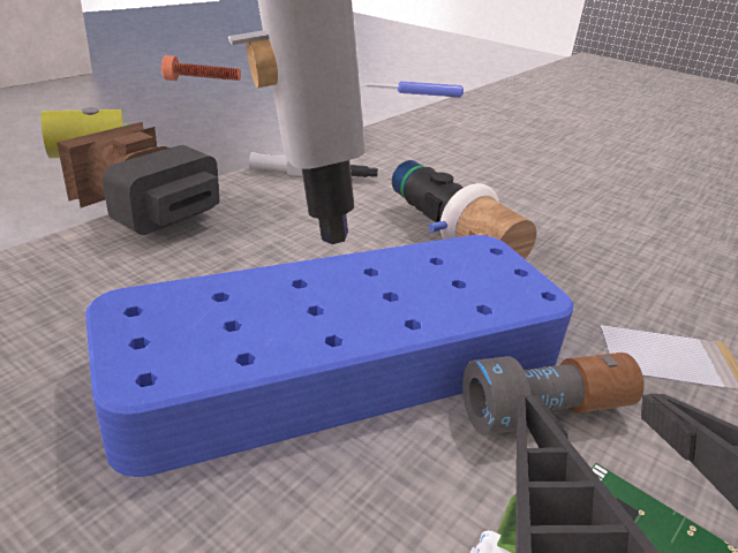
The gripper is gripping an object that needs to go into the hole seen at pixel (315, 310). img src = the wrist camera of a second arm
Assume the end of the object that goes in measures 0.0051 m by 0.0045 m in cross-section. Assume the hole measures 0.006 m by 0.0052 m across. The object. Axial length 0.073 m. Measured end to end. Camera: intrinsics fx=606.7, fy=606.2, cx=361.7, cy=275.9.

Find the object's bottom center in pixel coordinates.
(335, 237)
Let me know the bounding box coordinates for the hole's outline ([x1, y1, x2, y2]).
[307, 305, 324, 315]
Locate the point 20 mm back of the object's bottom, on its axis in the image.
(321, 132)
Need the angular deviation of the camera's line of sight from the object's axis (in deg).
59
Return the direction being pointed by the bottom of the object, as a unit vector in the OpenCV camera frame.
[0.08, 0.82, 0.57]
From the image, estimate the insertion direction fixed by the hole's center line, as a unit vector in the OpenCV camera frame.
[-0.07, 0.84, 0.53]
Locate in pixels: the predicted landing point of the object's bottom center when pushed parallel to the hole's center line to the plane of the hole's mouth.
(321, 469)
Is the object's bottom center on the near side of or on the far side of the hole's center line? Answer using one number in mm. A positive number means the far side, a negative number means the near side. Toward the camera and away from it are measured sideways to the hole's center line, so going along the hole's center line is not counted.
-64.1
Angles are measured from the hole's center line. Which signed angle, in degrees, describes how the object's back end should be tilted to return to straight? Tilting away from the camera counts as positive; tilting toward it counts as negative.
+2°
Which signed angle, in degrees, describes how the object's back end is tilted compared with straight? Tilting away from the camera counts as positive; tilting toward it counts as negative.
-2°
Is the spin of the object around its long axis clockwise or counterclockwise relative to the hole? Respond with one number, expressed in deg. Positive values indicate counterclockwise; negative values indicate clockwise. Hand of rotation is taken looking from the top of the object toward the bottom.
-4
